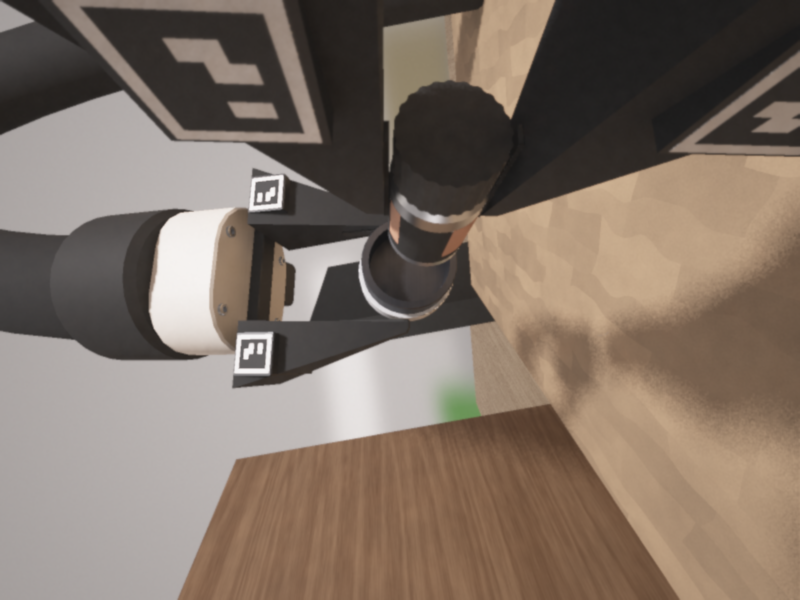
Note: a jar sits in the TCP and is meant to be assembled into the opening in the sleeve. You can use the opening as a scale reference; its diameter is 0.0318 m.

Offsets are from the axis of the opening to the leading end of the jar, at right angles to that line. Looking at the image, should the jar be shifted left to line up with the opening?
Yes
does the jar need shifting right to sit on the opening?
no
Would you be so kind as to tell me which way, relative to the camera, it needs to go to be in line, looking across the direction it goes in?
Toward the camera
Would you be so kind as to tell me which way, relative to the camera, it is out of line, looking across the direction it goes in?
Away from the camera
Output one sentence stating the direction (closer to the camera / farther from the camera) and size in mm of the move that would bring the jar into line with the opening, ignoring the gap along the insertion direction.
Move it 2.6 mm closer to the camera.
